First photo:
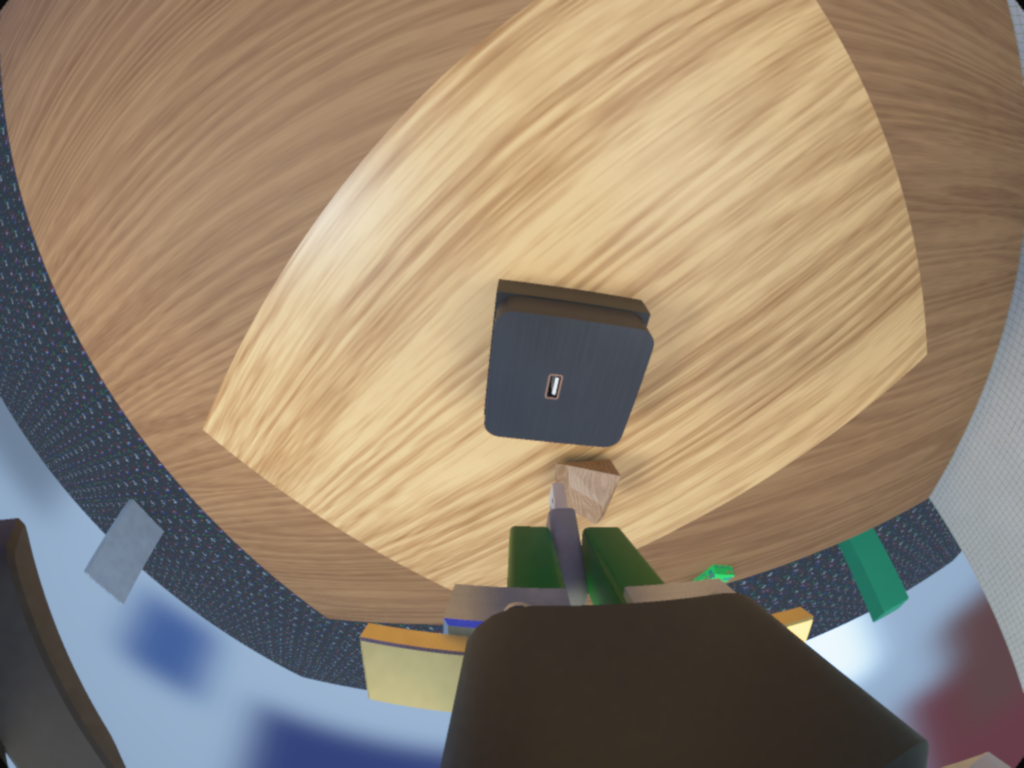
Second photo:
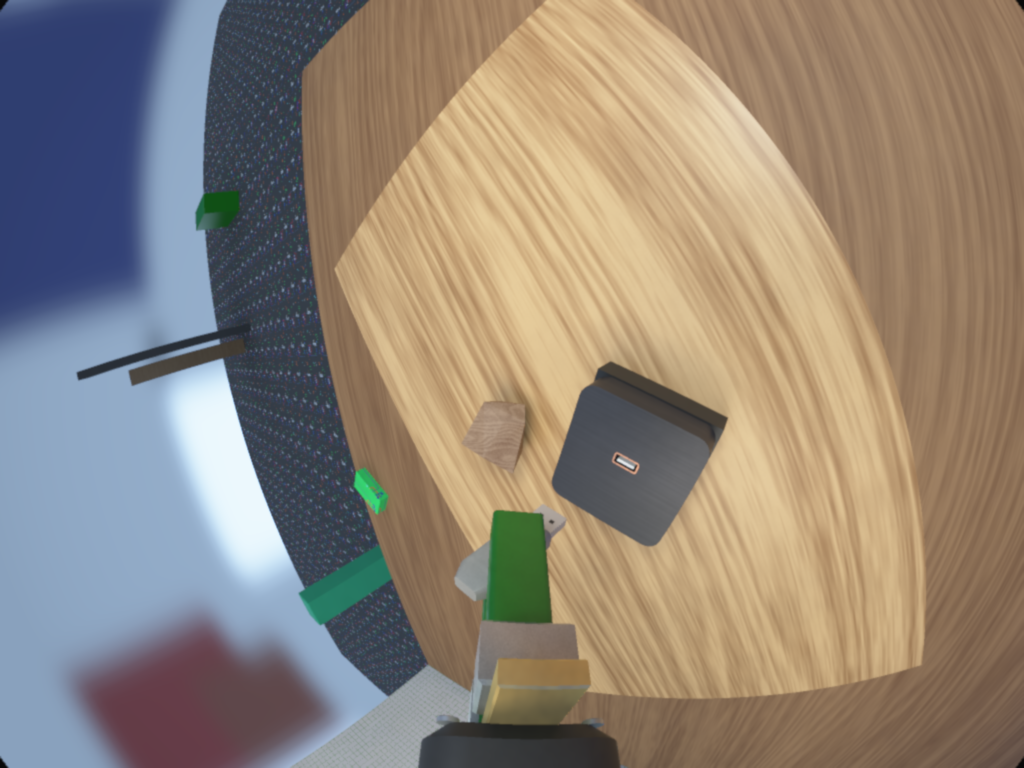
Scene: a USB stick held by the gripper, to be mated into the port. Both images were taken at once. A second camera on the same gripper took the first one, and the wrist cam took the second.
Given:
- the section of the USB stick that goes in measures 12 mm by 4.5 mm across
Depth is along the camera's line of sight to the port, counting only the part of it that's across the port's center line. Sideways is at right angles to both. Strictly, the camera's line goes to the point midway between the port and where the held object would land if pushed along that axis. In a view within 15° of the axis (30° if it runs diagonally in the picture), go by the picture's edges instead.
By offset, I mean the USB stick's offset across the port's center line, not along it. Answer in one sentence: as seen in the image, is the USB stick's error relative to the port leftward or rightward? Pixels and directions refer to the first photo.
Its error is leftward.
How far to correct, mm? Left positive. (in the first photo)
-3 mm
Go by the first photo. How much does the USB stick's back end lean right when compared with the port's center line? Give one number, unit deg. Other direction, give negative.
4
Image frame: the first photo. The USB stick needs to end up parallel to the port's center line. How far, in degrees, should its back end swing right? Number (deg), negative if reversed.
-4
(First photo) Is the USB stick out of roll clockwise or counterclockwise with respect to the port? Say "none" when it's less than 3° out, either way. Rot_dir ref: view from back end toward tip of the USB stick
Counterclockwise
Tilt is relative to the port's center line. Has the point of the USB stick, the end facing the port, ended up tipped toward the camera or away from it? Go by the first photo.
Toward the camera
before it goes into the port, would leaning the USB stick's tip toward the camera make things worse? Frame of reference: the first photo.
yes
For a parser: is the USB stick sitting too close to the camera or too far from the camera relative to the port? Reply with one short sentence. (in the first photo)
It is too far from the camera.
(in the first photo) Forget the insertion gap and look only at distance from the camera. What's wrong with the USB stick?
Too far from the camera.
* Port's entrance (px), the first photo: (553, 386)
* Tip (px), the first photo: (555, 492)
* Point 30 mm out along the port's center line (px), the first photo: (557, 428)
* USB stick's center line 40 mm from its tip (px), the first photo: (569, 591)
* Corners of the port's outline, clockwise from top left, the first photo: (550, 375), (561, 376), (556, 398), (546, 396)
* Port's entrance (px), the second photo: (625, 463)
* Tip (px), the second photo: (554, 514)
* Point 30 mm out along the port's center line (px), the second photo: (600, 491)
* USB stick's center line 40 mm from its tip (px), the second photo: (483, 574)
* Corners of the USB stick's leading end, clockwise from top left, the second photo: (542, 503), (567, 518), (565, 525), (541, 510)
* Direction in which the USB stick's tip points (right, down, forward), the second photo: [0.66, -0.31, 0.69]
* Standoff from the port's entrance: 58 mm
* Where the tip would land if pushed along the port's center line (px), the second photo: (612, 454)
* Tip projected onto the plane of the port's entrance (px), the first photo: (549, 399)
